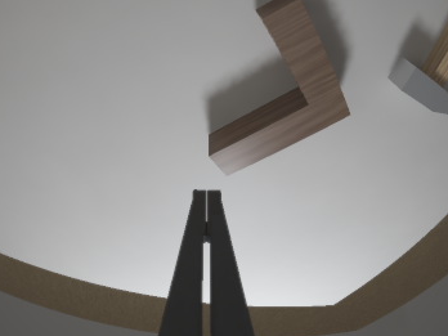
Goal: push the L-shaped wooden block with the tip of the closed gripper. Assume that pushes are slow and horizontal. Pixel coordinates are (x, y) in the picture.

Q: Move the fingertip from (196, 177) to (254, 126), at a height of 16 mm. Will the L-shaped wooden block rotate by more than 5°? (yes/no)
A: no
